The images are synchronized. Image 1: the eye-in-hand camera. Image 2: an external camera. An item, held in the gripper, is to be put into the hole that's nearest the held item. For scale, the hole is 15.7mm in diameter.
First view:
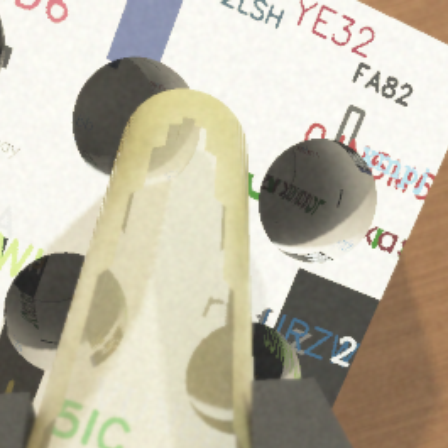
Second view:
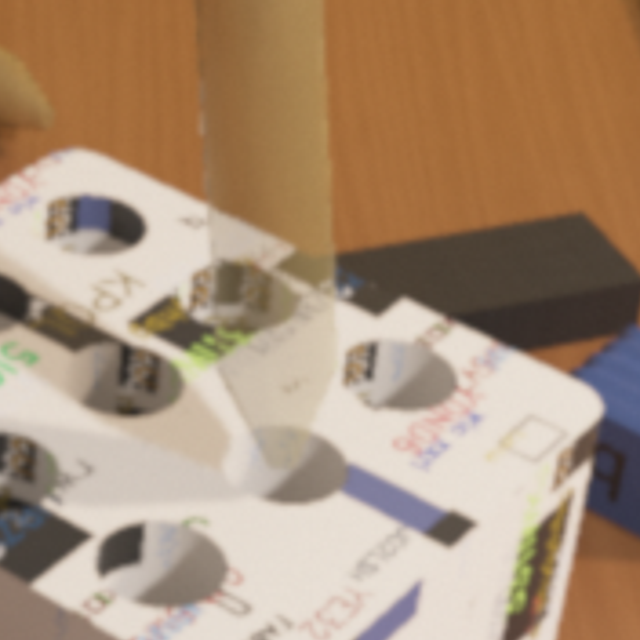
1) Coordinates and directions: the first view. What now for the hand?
Tilt the item's back end 11° right and 11° up in the image, pivoting on its tip. Shift the item 5.7 mm left. Then guide it straight in.
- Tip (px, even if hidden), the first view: (188, 123)
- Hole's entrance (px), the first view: (137, 124)
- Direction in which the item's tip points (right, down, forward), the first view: [0.00, -0.52, 0.85]
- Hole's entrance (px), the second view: (285, 464)
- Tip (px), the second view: (281, 463)
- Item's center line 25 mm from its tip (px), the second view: (271, 268)
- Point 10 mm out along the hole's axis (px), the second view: (293, 399)
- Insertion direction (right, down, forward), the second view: [-0.06, 0.83, 0.55]
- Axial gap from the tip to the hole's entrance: 4.6 mm
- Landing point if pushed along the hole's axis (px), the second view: (278, 493)
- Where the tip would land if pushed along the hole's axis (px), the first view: (183, 121)
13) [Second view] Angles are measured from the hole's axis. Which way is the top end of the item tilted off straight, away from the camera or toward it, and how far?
Away from the camera, 12 degrees
